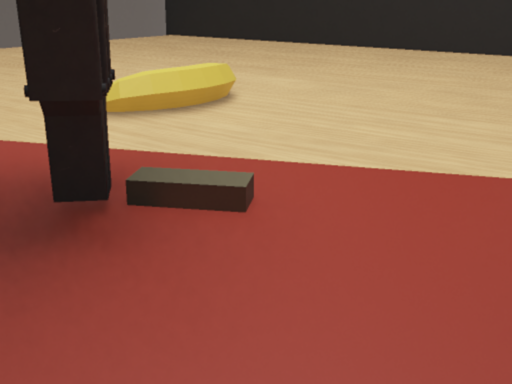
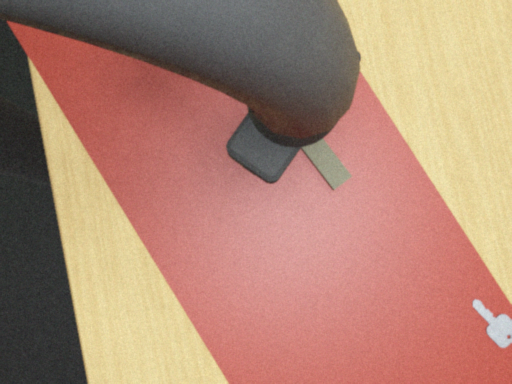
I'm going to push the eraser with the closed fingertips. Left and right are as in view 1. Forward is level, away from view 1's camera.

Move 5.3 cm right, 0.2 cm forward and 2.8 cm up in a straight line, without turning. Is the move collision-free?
No.
